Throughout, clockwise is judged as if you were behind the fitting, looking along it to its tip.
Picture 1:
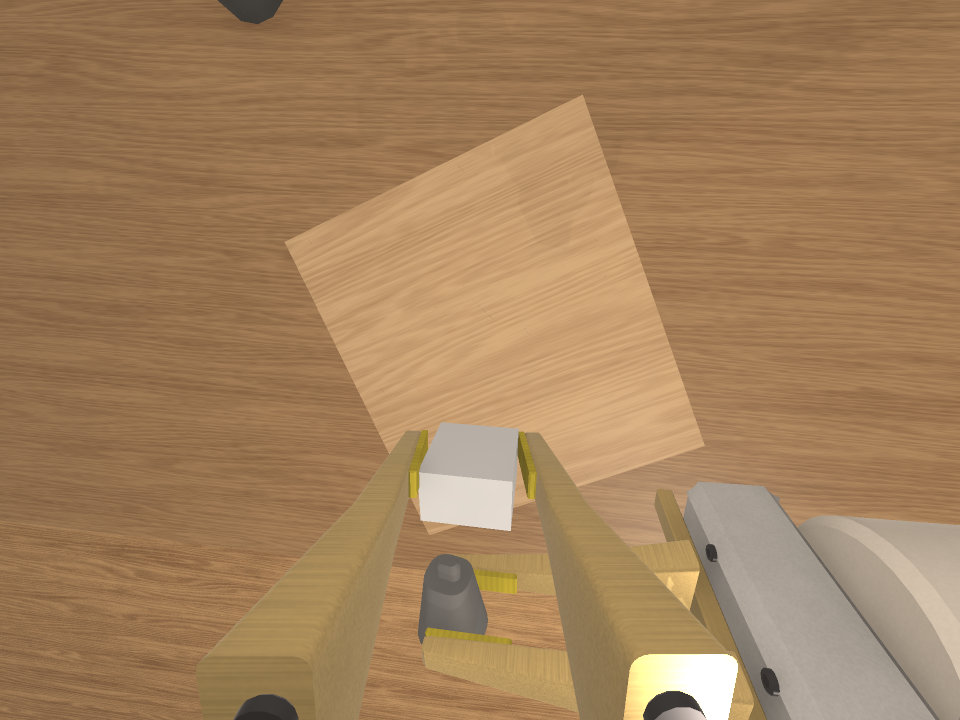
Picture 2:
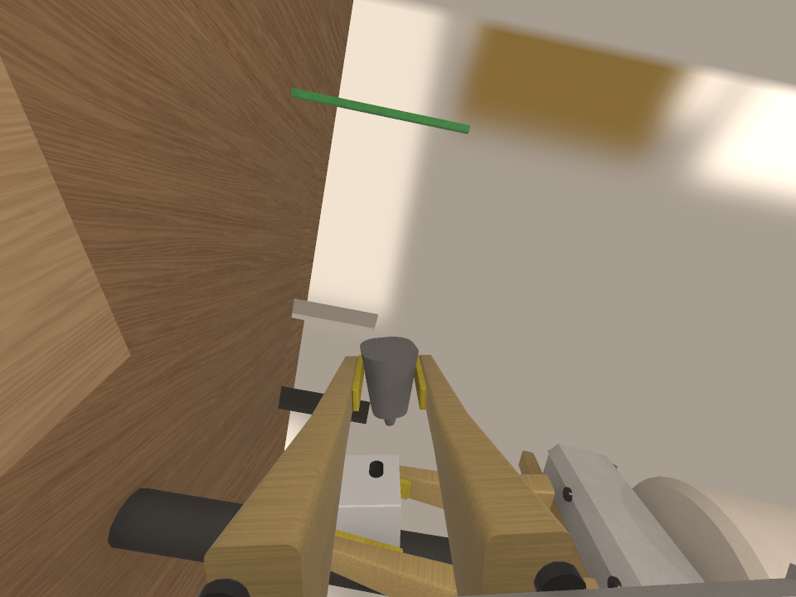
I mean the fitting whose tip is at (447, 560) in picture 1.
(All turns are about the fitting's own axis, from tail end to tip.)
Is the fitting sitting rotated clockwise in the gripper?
No
